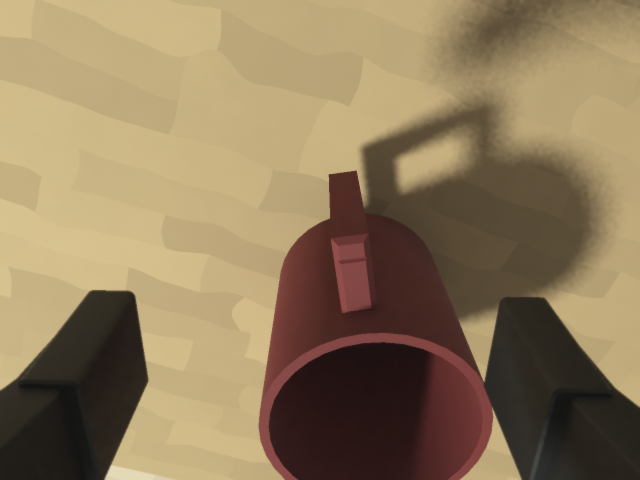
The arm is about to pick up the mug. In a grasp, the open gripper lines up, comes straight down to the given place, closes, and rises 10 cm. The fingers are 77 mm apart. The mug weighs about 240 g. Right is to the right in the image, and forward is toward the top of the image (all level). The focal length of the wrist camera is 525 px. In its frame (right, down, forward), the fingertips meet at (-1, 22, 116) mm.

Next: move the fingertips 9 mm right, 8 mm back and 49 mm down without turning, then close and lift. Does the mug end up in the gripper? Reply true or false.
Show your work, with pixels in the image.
Open fingertips: (223, 266) and (469, 270)
Their height above the table: 89 mm
Way in: clear.
Between the pads: nothing. They close 3 mm short of it.
Answer: false

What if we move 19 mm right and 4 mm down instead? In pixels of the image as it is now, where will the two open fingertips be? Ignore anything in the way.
(231, 329) and (569, 334)

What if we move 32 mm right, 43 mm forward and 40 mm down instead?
(294, 106) and (596, 112)

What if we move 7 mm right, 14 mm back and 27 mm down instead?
(205, 323) and (481, 327)

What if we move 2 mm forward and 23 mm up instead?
(101, 404) and (529, 411)

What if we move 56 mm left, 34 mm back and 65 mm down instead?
(57, 308) and (269, 311)

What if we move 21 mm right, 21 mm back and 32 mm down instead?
(258, 333) and (520, 337)
